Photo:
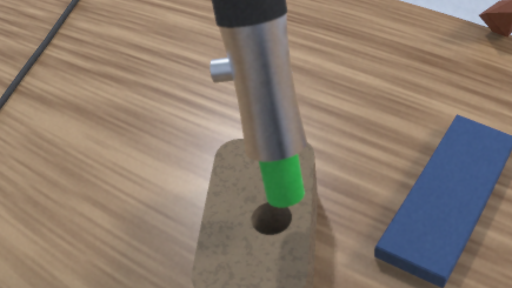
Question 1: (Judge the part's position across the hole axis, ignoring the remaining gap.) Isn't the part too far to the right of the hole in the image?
Yes

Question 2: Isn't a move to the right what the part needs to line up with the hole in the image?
No

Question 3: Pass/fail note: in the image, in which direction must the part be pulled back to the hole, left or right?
Left

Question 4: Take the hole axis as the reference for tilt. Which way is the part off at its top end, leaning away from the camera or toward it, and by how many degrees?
Away from the camera, 19.7°

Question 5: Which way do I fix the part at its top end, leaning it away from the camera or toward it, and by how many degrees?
Toward the camera, 19.7°

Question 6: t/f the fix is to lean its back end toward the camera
true

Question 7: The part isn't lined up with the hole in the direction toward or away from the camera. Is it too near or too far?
Too near

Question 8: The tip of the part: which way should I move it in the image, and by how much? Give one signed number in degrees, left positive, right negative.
1.5°

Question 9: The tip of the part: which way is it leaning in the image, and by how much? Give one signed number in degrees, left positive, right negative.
-1.5°
